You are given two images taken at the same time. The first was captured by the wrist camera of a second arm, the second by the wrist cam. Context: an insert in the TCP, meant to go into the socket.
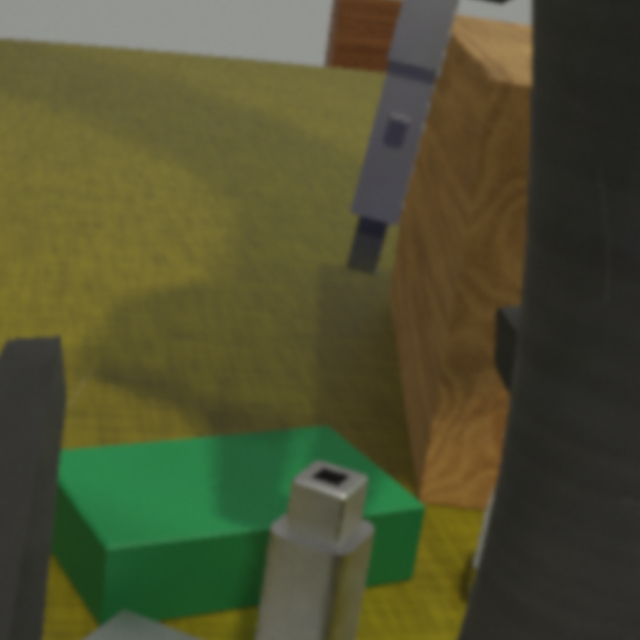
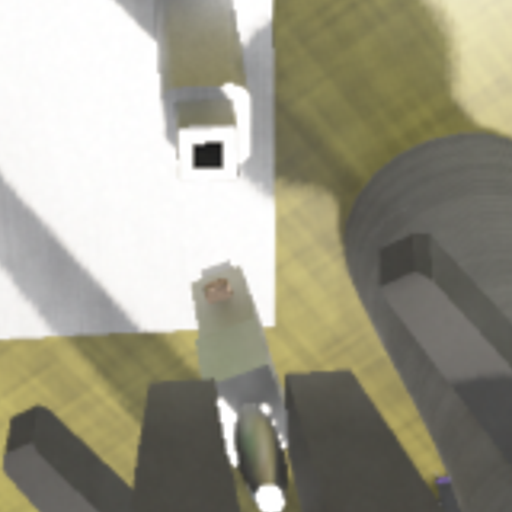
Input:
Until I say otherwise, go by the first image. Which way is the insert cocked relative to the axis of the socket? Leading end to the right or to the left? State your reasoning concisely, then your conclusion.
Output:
Leading end at [360, 271]
30 mm back along its center line: [419, 46]
If it were straight, that would be at [394, 41]
The difference has a component of 26.4 px to the right
At about 7.94 px/mm, that's 26.4 / 7.94 = 3.3 mm
Its back end leans asin(3.3 / 30) = 6° that way, so its leading end points to the left
Final answer: left

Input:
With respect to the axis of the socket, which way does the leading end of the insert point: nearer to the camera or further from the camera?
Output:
nearer

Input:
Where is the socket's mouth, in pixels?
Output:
[330, 476]

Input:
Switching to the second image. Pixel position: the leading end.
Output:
[220, 278]

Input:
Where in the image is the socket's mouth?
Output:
[208, 155]

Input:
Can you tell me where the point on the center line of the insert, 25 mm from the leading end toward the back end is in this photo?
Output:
[238, 358]

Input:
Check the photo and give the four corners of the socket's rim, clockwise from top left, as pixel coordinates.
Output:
[191, 142], [223, 140], [224, 168], [192, 170]

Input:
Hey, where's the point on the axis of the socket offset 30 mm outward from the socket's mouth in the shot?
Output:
[220, 279]

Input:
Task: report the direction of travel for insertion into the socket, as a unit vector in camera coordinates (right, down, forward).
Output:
[-0.09, -0.60, 0.80]

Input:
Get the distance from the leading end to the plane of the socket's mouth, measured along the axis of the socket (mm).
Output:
29.5

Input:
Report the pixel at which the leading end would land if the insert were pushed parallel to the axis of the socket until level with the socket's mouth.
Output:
[208, 156]

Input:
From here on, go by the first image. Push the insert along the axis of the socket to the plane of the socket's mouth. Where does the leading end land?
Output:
[330, 477]
